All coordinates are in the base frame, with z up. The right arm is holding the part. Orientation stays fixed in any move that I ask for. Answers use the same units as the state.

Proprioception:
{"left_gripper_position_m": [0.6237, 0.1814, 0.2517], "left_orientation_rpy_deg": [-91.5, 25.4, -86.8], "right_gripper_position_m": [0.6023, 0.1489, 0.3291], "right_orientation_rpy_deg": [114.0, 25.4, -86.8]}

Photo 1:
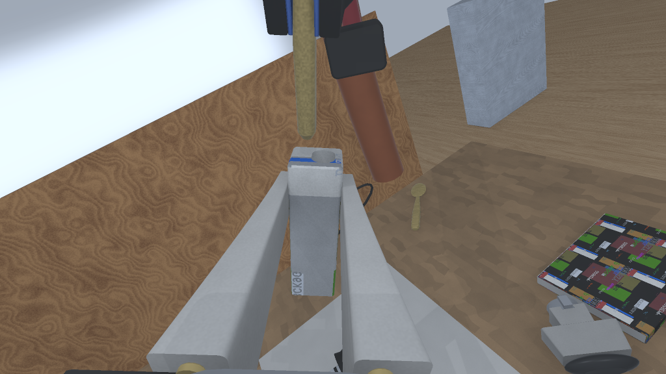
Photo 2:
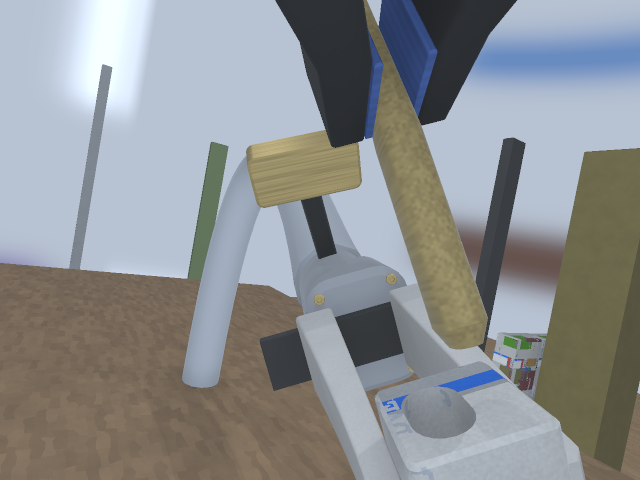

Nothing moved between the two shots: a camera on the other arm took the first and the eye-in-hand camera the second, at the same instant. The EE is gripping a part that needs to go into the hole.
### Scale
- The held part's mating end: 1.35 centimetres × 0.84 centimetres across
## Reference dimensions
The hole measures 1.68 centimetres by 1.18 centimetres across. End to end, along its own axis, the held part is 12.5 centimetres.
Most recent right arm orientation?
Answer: [114.0, 25.4, -86.8]
